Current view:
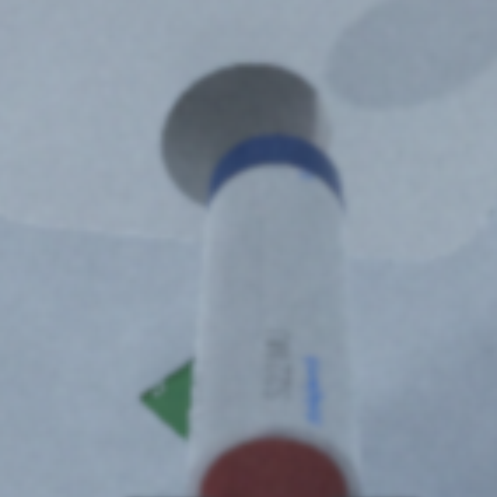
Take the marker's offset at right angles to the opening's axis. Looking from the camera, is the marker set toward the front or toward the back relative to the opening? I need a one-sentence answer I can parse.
It is set toward the back.

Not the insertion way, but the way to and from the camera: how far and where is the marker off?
1.7 mm too far from the camera

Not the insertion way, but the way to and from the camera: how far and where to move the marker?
1.7 mm closer to the camera

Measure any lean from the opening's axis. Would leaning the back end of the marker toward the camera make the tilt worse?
Yes

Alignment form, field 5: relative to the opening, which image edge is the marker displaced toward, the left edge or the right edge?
Right edge

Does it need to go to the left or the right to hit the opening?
left

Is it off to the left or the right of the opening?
right

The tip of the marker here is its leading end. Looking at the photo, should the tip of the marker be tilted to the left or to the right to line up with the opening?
To the left.

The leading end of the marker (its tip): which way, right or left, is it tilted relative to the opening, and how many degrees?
Right, 9°

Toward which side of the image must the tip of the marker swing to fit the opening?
Left
